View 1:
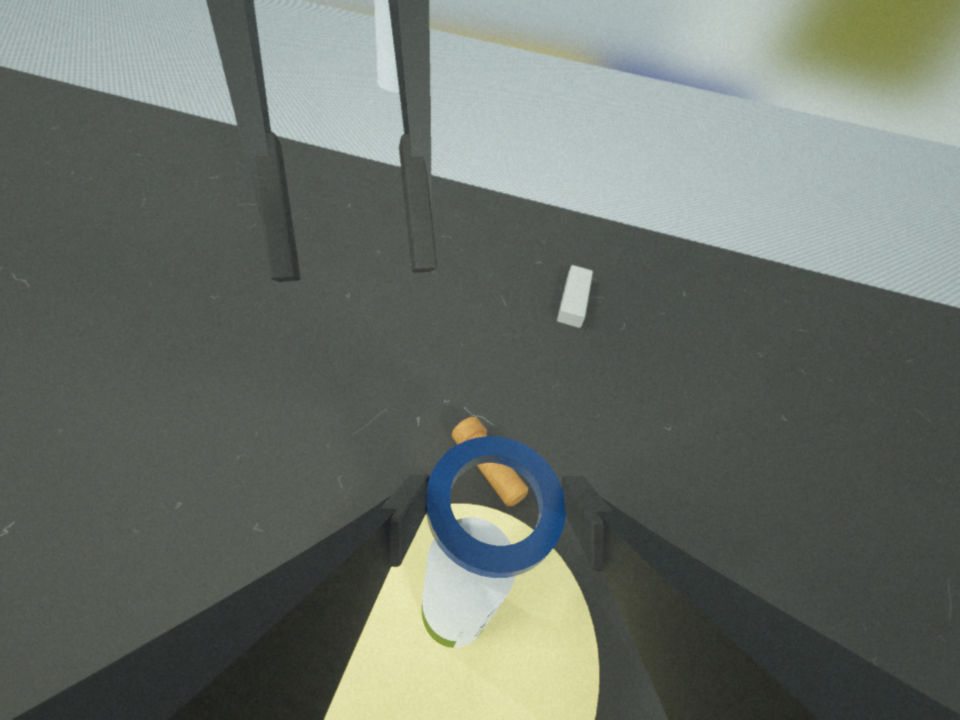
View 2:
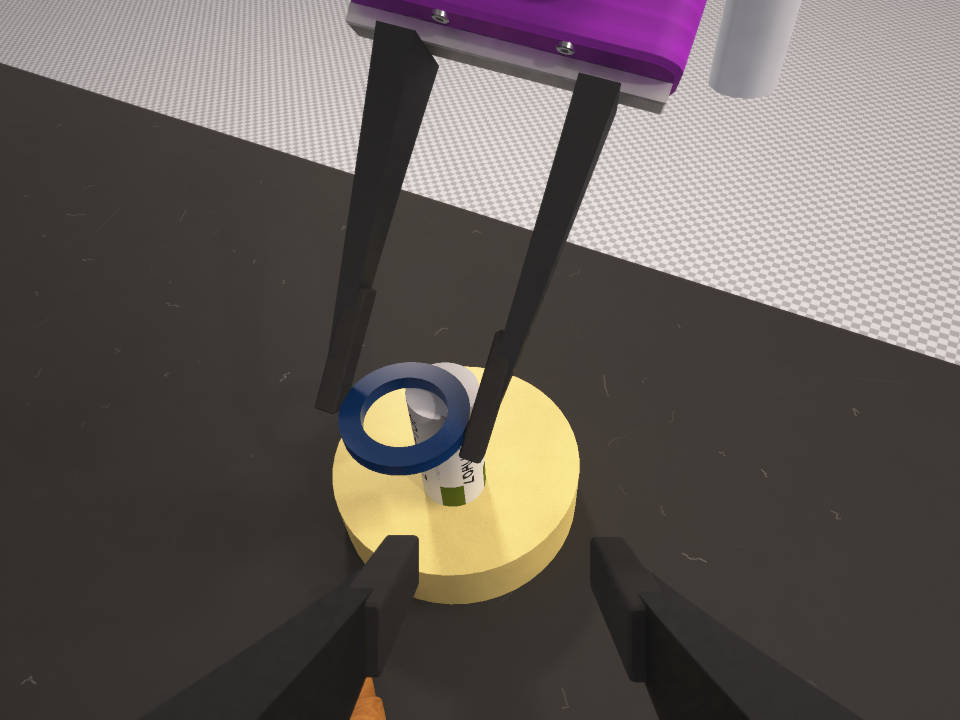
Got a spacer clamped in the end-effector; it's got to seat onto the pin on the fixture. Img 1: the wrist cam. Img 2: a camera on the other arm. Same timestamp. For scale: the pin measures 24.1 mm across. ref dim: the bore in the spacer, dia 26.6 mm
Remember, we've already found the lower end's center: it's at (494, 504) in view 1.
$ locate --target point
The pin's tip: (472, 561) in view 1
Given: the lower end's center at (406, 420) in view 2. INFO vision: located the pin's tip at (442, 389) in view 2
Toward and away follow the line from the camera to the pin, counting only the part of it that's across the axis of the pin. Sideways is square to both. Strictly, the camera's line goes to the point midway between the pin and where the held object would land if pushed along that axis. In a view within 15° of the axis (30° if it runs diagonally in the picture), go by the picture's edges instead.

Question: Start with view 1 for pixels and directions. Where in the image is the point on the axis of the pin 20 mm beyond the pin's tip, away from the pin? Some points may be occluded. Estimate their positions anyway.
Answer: (482, 534)
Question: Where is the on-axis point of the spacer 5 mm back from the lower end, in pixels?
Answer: (496, 496)
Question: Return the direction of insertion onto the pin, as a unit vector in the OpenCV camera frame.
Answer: [-0.13, 0.67, 0.73]
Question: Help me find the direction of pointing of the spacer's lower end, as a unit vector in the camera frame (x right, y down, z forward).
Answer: [-0.13, 0.67, 0.73]
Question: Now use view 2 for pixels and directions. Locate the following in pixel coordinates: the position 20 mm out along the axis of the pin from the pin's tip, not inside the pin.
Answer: (436, 346)
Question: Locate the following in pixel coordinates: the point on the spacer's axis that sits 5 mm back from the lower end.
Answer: (404, 410)
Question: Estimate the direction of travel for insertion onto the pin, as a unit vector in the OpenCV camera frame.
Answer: [0.05, 0.68, 0.73]
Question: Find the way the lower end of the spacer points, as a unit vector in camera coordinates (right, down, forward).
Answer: [0.05, 0.68, 0.73]
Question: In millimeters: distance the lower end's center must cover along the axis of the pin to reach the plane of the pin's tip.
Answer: 1.4 mm
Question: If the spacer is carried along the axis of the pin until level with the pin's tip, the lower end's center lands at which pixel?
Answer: (407, 423)
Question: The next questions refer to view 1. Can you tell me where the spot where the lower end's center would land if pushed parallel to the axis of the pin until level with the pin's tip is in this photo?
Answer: (493, 506)
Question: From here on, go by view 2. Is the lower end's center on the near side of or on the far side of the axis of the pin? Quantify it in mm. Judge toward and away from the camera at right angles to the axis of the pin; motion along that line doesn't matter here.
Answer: 11.0 mm to the near side
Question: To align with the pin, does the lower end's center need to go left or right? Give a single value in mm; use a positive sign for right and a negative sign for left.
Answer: 12.7
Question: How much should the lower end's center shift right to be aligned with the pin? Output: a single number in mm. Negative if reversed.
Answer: 12.7
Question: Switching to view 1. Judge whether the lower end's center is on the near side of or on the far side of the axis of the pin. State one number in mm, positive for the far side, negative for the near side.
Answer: 16.8
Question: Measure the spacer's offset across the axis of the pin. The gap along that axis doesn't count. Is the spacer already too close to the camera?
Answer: No
